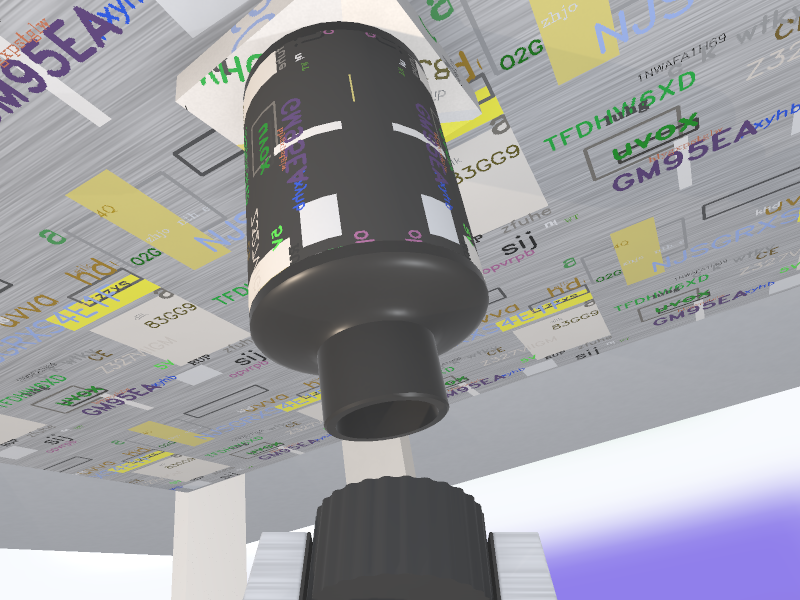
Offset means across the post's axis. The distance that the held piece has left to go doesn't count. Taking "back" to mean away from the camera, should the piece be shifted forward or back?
back
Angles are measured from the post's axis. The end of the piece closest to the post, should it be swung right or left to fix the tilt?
It should be swung left.
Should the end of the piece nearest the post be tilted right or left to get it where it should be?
left
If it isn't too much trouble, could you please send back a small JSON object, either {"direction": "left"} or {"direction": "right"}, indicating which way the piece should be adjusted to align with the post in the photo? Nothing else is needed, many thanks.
{"direction": "right"}
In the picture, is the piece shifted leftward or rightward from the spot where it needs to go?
It's shifted leftward.
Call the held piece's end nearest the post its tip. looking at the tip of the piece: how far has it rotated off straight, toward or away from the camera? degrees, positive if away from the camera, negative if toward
+18°
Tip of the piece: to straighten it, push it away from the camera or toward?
Toward
